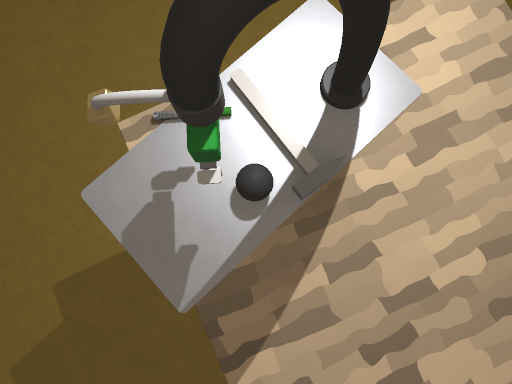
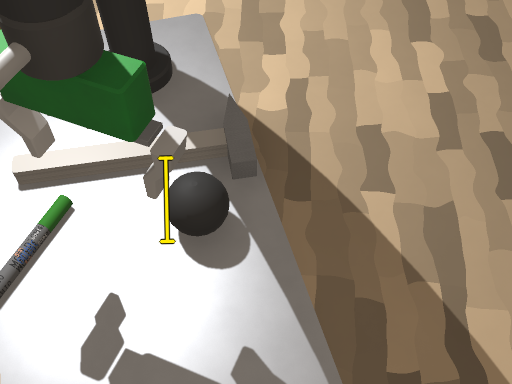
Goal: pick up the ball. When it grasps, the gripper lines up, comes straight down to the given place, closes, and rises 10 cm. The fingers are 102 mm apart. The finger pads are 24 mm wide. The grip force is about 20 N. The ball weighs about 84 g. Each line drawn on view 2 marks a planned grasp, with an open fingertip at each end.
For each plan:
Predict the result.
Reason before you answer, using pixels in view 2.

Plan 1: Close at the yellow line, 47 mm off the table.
Open fingertips: (165, 158) and (167, 241)
Way in: clear.
The fingers overlap it by 12 mm from their tips.
They meet a corner or a slope.
That's too steep for friction to hold.
Answer: It slips out of the fingers as they lift.
